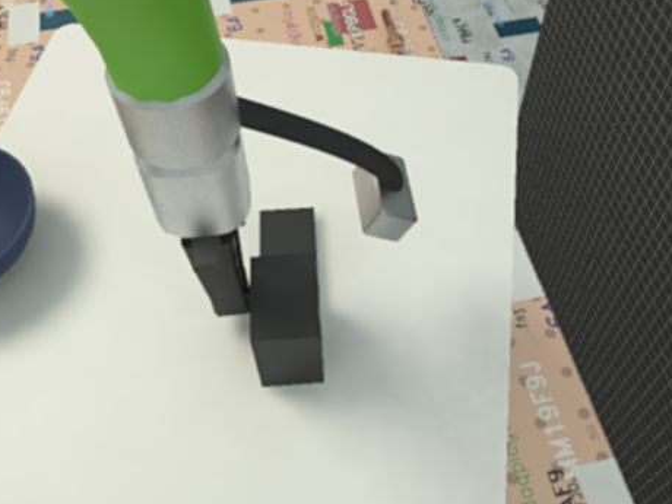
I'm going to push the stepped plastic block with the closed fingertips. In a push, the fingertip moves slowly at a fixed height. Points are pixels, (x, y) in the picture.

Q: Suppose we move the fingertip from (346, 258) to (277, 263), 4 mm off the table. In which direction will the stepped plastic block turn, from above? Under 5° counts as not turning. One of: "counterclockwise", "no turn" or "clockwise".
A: counterclockwise
